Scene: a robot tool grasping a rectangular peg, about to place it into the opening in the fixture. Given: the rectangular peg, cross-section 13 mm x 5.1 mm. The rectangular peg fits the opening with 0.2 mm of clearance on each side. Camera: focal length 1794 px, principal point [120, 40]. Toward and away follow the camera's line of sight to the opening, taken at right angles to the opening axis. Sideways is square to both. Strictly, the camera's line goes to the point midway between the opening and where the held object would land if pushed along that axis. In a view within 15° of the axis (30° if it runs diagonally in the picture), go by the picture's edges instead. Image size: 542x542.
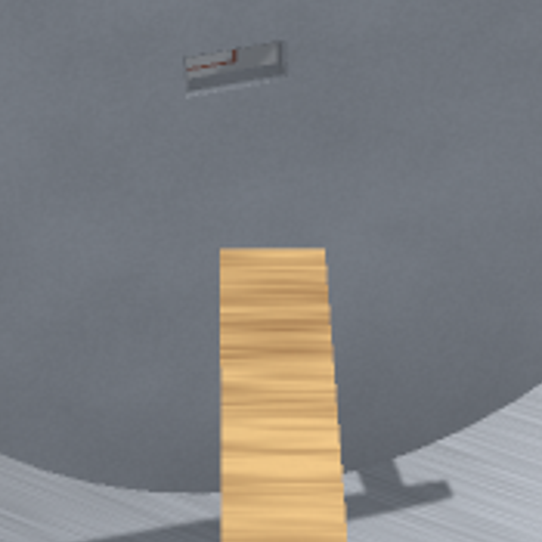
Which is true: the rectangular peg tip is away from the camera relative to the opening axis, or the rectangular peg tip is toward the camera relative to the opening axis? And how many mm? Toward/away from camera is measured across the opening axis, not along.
away, 7 mm
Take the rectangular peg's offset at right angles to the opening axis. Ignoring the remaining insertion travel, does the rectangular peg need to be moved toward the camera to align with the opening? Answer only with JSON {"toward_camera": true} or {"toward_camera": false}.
{"toward_camera": true}
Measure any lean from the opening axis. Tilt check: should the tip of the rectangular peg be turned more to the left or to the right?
left
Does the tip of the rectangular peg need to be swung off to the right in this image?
No.
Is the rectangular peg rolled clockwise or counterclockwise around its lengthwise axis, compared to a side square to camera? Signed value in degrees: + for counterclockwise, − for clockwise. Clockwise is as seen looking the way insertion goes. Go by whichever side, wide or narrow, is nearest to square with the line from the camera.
-2
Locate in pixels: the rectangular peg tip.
[272, 265]
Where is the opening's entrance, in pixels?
[235, 68]
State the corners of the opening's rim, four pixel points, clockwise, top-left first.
[186, 60], [282, 43], [283, 76], [189, 93]
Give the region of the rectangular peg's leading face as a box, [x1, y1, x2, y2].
[220, 249, 324, 280]
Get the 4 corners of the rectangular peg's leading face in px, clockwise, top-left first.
[220, 249], [324, 249], [323, 280], [220, 280]
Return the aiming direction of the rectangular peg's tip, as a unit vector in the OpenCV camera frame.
[0.04, -0.56, 0.83]
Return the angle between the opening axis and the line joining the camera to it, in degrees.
36 degrees
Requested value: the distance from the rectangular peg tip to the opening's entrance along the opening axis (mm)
31 mm
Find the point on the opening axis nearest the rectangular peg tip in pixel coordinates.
[295, 207]
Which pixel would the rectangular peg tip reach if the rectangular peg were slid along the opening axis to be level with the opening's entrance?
[215, 123]
